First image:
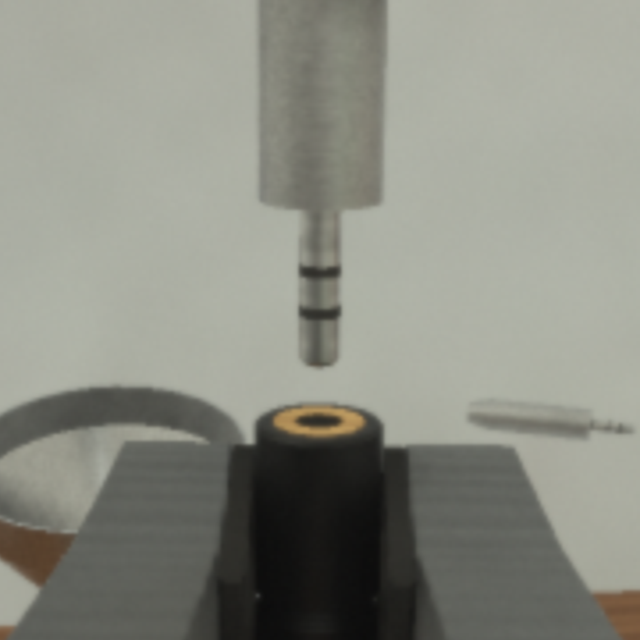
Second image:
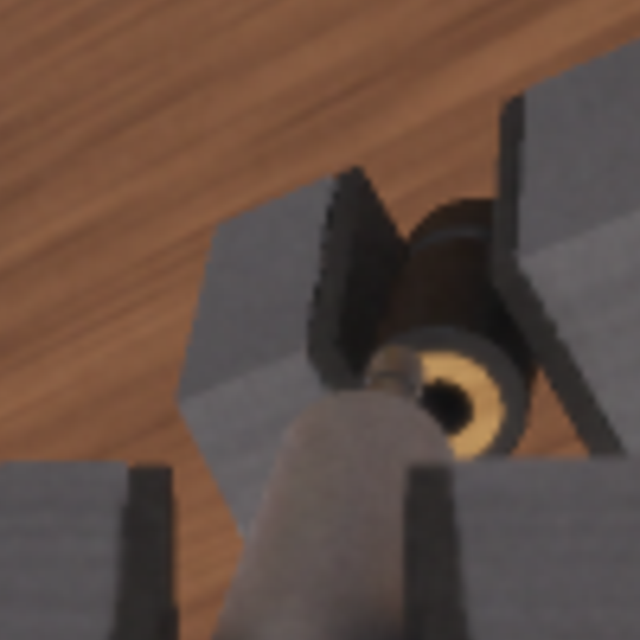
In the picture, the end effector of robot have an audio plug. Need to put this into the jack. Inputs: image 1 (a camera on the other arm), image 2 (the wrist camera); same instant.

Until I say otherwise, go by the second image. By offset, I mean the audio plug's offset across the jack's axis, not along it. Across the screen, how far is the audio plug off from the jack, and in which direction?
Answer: 3.2 mm to the left
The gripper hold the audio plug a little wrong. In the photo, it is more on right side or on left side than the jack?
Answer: Left side
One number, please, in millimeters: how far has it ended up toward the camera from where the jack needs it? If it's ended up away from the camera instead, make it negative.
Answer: +3.7 mm
